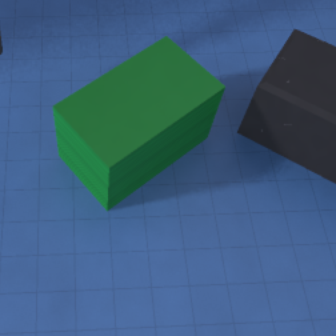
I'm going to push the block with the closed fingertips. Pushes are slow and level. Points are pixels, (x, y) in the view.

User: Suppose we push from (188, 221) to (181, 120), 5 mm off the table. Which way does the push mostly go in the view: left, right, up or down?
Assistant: up

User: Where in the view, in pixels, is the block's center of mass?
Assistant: (136, 123)

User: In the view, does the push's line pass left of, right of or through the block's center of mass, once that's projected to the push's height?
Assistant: Right of it

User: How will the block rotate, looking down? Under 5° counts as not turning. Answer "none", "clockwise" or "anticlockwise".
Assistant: anticlockwise
